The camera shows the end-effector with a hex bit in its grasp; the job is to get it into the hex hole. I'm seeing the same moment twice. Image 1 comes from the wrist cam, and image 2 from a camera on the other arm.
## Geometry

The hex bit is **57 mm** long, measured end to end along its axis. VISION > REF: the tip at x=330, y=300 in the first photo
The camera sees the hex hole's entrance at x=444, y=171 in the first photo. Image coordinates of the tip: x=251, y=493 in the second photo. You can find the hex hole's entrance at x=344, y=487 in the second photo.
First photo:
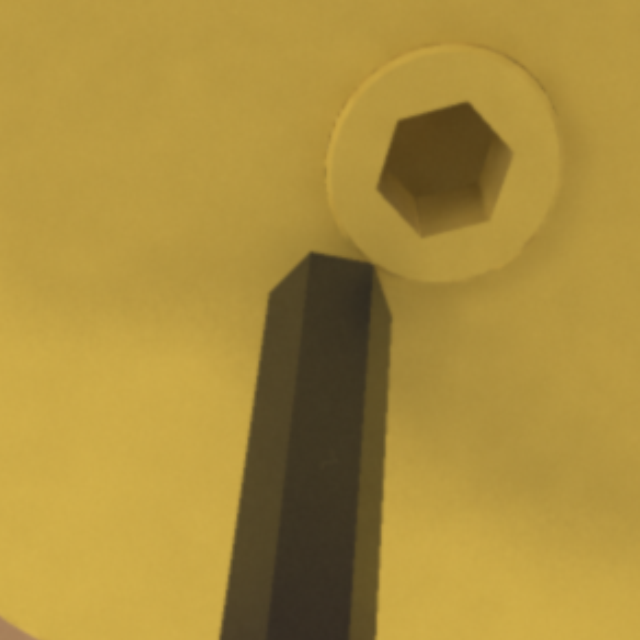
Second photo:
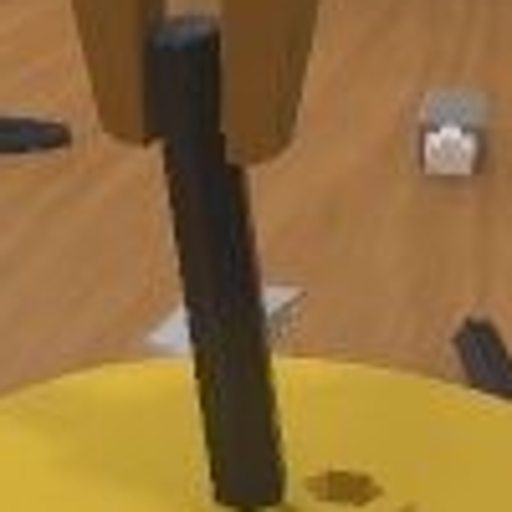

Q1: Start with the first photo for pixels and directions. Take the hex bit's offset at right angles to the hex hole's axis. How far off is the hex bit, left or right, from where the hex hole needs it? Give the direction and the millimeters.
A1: 8.9 mm left
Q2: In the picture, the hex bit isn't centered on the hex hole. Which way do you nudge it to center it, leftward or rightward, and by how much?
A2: Rightward, 8.9 mm
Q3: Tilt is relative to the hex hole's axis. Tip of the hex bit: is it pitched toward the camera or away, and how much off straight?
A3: Toward, 13°
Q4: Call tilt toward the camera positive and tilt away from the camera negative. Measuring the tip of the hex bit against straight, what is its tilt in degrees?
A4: +13°
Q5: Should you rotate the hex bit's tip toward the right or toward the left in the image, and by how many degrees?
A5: Toward the left, 5°
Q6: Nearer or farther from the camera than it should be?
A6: farther
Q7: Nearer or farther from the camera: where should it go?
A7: nearer
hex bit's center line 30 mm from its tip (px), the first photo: x=305, y=569
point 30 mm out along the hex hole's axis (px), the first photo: x=477, y=307
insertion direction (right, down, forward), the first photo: [0.08, -0.53, 0.84]
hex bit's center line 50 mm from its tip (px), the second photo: x=194, y=88
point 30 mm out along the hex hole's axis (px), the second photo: x=353, y=235
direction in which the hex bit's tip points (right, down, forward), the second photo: [0.15, 0.94, 0.31]
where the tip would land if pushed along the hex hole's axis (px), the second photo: x=251, y=501
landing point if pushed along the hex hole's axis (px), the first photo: x=330, y=296
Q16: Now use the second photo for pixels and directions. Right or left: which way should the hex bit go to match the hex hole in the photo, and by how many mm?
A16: Right, 10.5 mm
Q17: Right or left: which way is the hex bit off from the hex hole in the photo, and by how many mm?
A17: Left, 10.5 mm
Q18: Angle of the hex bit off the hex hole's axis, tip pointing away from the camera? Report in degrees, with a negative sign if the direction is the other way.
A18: 12
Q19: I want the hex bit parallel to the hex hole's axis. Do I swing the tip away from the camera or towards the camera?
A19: towards
